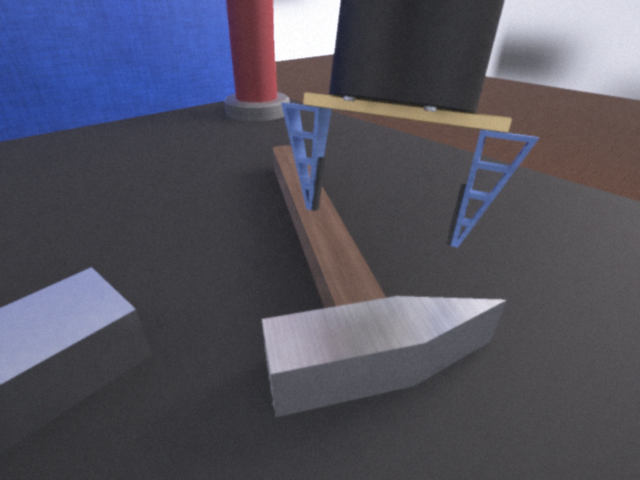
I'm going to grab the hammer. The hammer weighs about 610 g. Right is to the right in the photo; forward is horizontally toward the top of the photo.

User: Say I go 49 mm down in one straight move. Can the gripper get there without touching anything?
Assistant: No
